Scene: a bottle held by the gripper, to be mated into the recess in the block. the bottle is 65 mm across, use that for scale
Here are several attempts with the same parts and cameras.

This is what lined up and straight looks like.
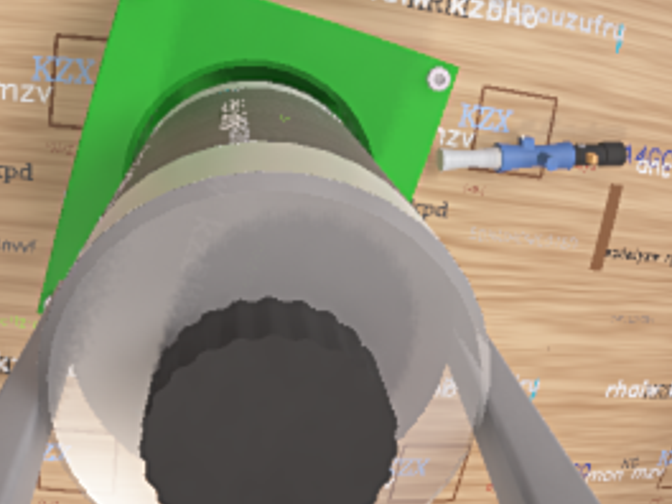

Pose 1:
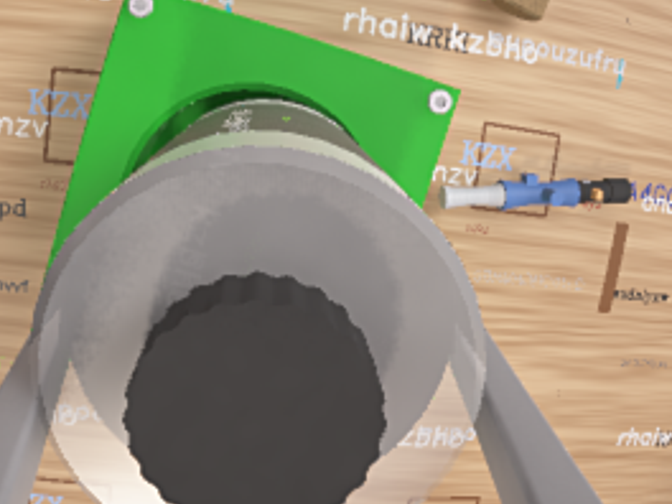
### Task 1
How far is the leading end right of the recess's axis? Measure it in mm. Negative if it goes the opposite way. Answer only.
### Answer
4
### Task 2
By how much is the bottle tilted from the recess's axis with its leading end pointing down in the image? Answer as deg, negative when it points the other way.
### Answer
-2
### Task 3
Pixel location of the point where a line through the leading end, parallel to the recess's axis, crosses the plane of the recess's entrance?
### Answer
(263,213)

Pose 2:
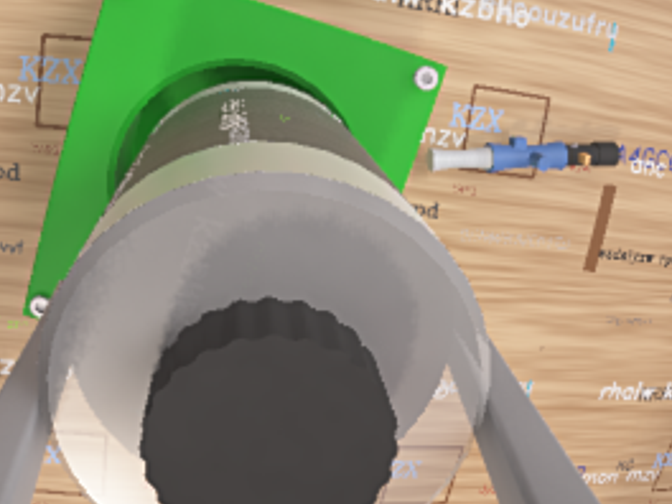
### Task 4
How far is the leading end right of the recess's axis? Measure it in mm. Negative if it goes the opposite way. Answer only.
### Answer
4
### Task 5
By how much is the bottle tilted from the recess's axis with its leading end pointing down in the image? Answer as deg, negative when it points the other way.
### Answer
0
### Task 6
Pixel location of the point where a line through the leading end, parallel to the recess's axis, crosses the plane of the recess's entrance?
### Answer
(249,188)

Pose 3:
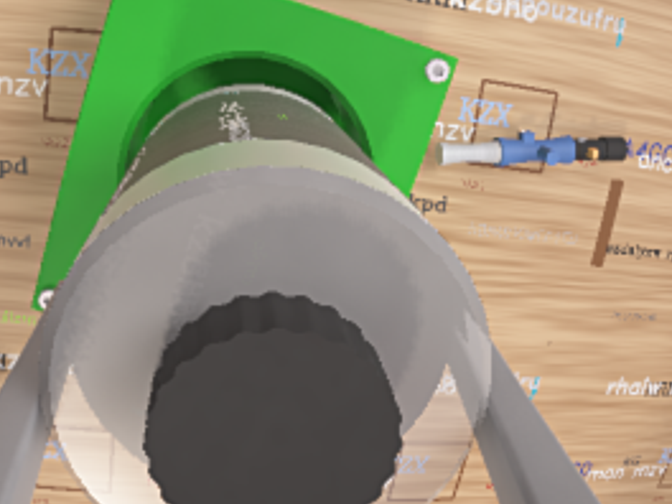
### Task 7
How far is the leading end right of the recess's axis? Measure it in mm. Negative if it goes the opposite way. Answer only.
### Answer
0
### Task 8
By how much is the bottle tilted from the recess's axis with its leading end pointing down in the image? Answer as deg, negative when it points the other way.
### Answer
1
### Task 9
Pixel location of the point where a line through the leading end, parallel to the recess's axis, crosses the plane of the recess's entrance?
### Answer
(246,192)

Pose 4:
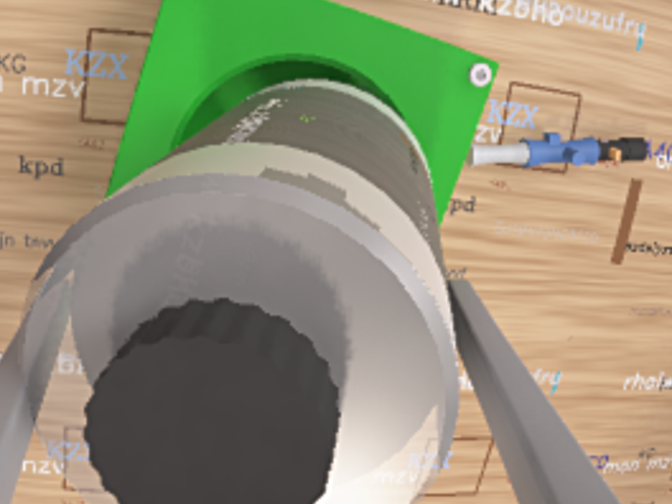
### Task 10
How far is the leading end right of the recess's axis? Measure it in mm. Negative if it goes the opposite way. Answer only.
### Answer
4
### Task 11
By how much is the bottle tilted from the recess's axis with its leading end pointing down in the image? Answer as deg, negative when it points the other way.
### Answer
-1
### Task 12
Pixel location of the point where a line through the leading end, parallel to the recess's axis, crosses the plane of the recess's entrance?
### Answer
(307,184)
